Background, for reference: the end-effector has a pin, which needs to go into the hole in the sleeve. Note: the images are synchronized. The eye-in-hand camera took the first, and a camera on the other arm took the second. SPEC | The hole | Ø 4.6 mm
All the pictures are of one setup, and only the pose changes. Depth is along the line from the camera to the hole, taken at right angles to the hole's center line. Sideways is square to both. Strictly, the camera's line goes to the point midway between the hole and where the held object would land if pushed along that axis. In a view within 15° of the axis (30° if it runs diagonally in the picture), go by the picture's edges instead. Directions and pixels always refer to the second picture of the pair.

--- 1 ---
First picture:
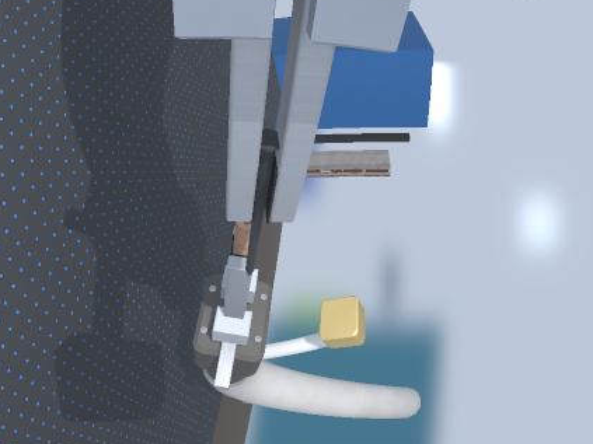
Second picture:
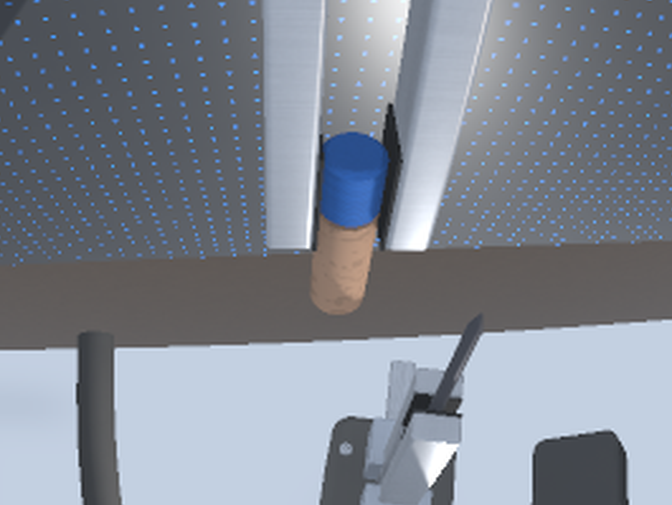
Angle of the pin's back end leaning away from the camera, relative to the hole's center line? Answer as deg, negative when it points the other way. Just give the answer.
1

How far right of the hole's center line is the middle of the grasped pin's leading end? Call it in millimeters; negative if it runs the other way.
31

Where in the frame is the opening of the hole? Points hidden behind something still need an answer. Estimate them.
[336, 291]

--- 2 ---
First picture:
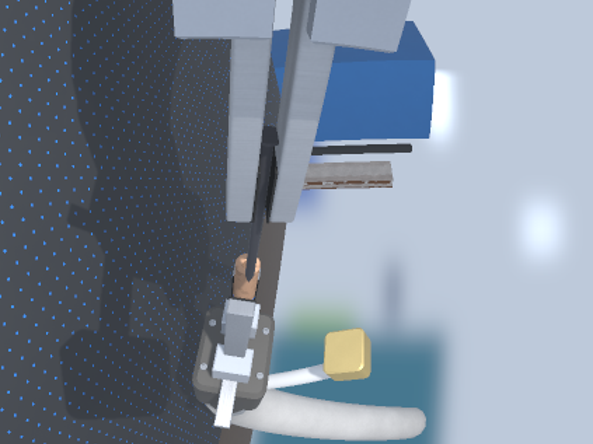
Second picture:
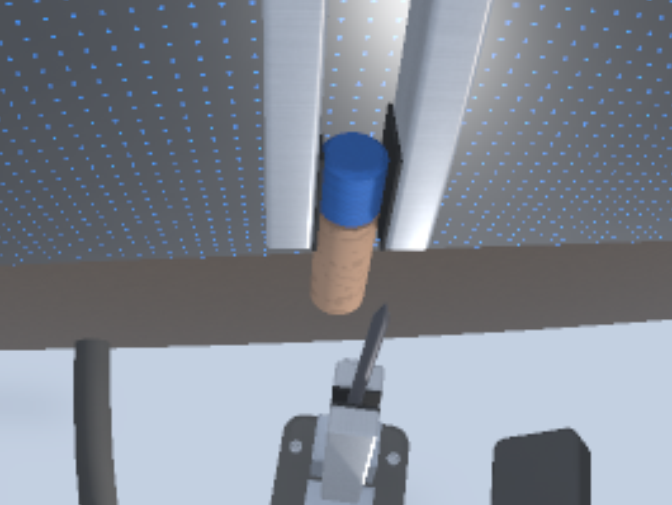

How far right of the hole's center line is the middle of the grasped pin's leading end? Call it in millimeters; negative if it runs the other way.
10

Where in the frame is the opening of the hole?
[336, 291]

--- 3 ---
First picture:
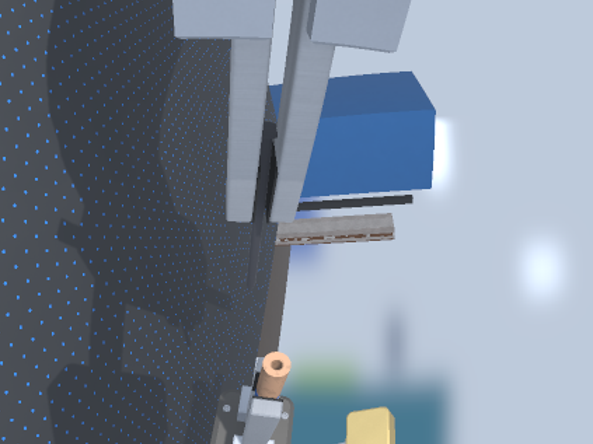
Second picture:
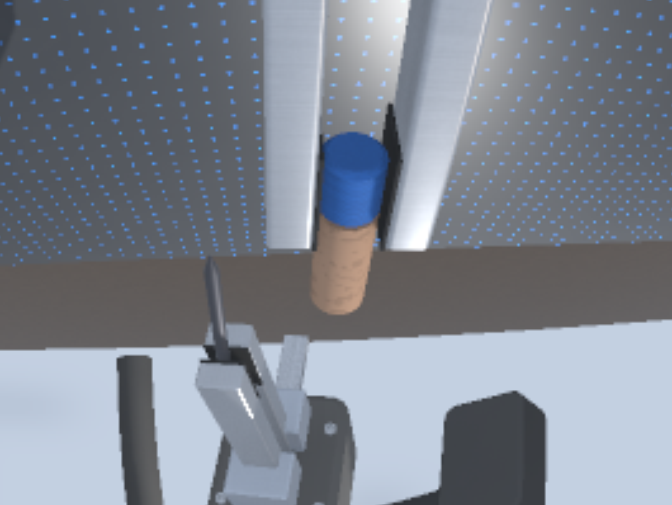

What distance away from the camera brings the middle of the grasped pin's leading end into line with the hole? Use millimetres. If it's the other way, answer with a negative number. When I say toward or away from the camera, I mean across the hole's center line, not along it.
-15

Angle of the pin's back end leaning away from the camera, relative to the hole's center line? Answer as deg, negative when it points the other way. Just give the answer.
0

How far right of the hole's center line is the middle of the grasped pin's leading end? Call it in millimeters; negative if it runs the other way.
-28

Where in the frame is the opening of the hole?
[336, 291]

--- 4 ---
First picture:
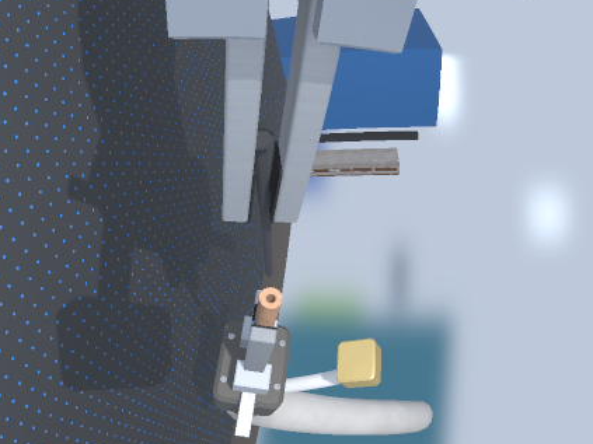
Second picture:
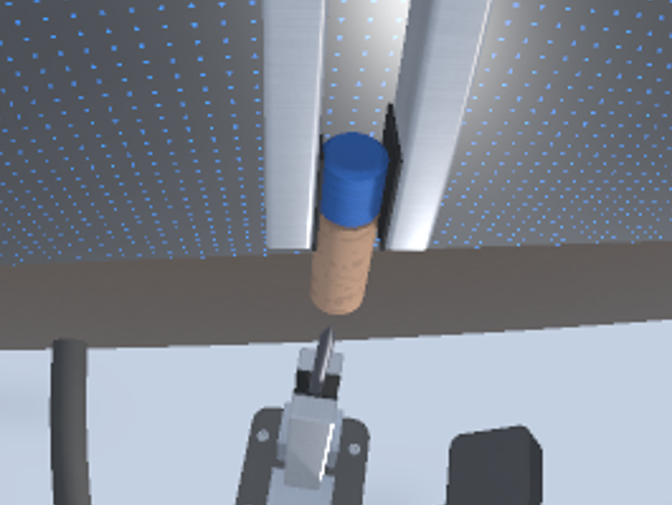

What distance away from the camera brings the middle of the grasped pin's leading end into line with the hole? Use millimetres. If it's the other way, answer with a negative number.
-3

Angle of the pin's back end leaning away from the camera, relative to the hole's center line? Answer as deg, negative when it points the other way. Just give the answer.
8

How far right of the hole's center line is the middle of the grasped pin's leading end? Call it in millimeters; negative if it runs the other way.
0

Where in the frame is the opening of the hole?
[336, 291]
